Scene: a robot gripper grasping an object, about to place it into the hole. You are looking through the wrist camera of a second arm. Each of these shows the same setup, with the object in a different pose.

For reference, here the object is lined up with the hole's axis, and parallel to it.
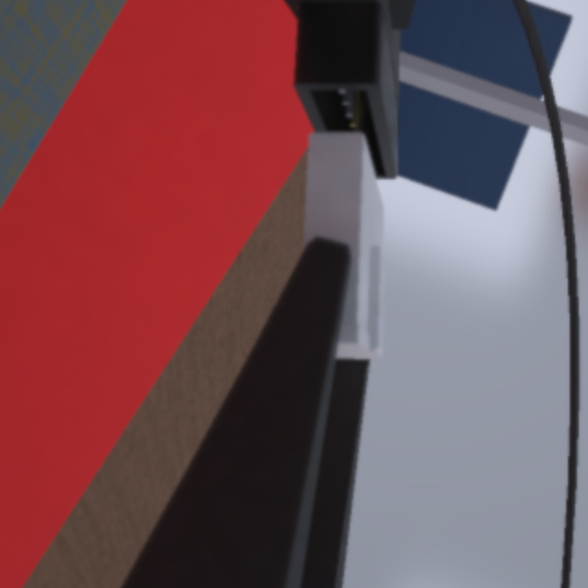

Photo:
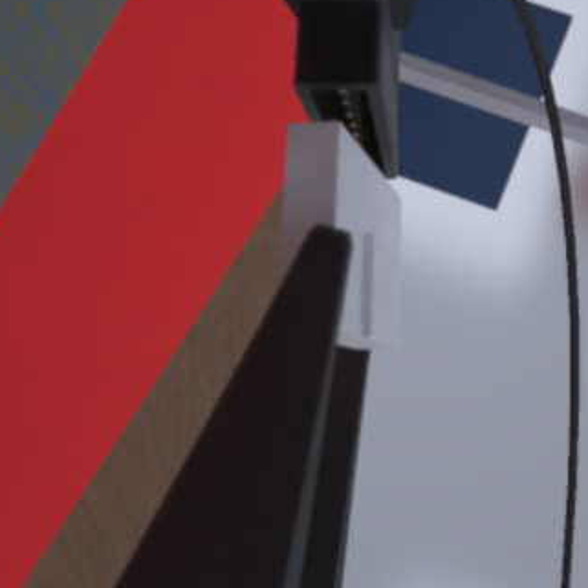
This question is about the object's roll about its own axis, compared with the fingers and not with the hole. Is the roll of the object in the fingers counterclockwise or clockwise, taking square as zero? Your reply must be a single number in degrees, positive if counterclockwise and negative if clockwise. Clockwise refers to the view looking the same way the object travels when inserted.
9
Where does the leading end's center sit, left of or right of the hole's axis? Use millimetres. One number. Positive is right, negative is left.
0.1
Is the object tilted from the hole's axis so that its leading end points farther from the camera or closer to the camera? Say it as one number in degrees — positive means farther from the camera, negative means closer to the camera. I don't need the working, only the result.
0
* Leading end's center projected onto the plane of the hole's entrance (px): (354, 140)

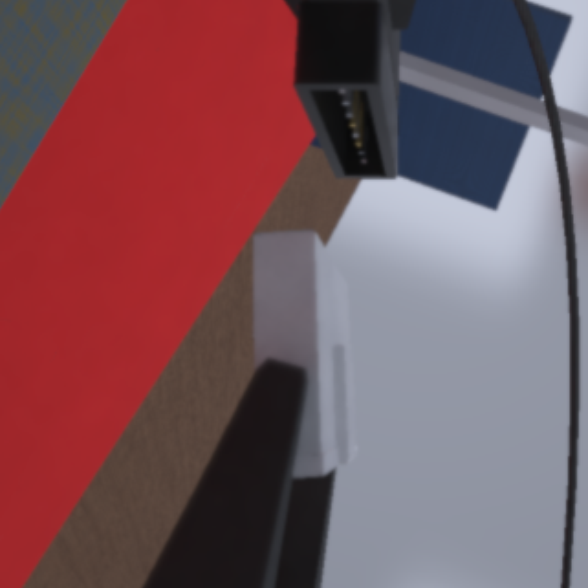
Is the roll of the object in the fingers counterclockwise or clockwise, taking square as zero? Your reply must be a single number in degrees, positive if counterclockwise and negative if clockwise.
0
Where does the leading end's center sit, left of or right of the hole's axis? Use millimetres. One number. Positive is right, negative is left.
-5.5
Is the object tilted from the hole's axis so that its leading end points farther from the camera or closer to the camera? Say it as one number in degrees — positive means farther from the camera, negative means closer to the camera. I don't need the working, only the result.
1
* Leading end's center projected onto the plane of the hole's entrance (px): (316, 124)

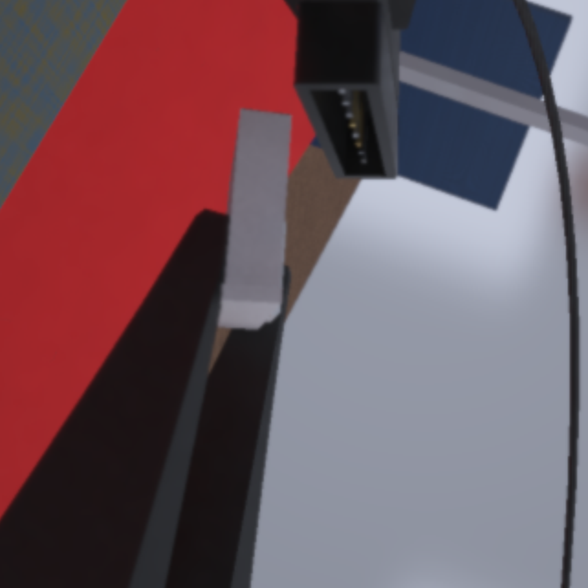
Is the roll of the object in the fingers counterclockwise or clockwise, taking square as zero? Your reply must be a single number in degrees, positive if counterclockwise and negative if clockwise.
-18
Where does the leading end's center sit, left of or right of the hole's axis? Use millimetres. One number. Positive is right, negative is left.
-14.6
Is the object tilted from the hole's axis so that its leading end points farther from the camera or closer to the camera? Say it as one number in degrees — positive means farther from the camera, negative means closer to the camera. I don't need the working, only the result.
0
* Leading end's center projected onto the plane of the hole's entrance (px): (256, 150)

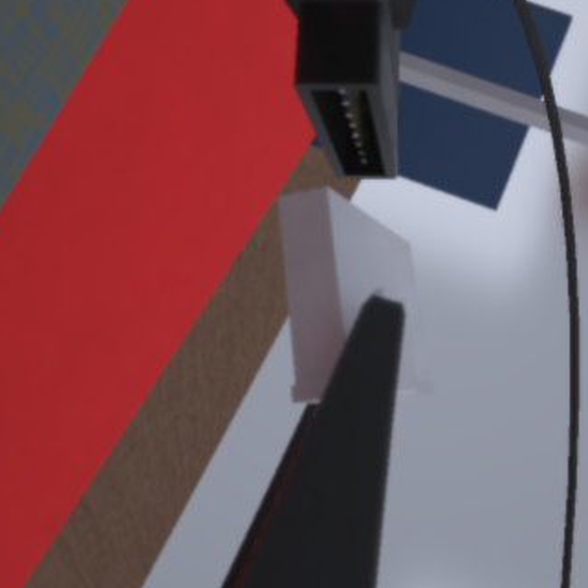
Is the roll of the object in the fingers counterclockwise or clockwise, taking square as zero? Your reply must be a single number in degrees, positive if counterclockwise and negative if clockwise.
26
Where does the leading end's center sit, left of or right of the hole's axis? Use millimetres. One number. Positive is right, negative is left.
0.4
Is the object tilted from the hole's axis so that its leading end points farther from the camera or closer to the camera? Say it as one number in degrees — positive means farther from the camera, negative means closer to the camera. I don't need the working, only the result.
3
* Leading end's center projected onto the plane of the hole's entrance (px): (356, 146)

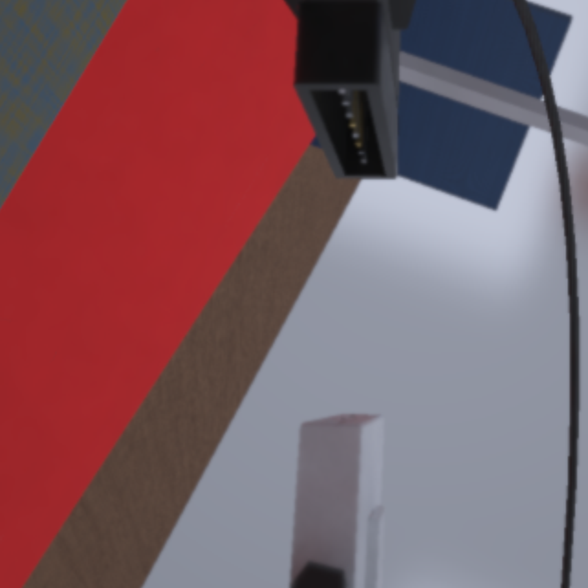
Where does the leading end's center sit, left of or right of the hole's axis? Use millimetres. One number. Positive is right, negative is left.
0.8
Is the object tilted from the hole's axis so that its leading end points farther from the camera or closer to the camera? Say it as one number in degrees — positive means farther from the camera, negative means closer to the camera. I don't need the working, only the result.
0
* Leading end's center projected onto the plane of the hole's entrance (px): (360, 135)

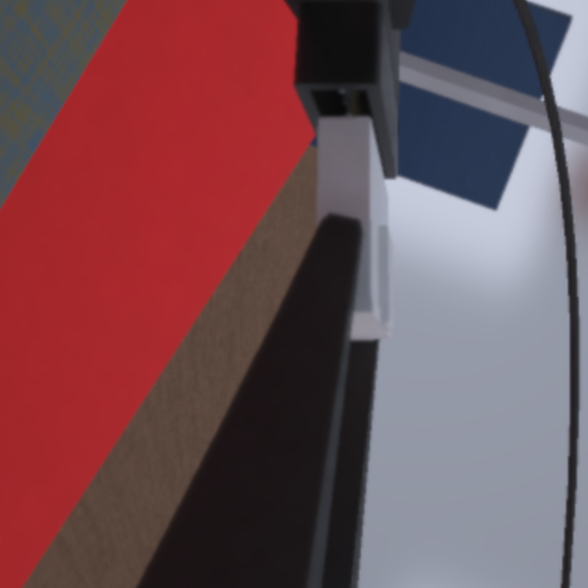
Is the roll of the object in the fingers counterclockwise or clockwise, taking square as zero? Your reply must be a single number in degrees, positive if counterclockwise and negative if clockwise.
0
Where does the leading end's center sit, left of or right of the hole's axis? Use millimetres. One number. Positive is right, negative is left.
0.8
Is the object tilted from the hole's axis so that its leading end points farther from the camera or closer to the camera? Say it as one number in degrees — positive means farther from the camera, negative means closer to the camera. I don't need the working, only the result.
1
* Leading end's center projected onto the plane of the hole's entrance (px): (358, 149)

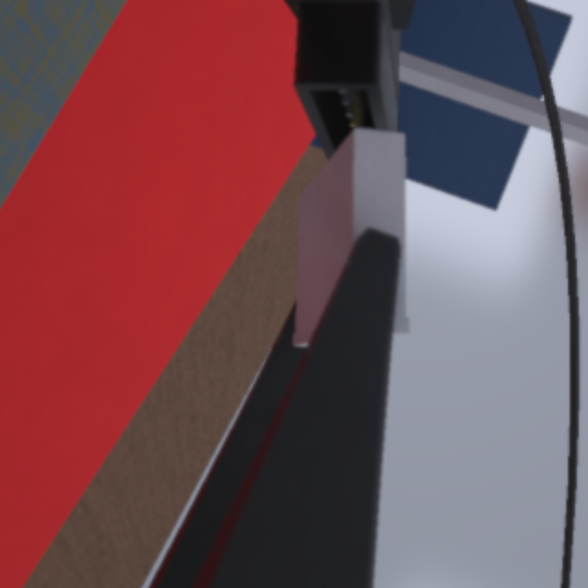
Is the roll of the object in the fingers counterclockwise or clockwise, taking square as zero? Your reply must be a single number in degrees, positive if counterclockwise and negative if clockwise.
-2
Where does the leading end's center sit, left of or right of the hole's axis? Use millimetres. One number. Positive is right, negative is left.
-1.2
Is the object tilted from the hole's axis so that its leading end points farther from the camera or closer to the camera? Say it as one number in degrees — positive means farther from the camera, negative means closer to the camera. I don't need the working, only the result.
-1
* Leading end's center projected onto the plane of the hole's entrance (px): (346, 143)
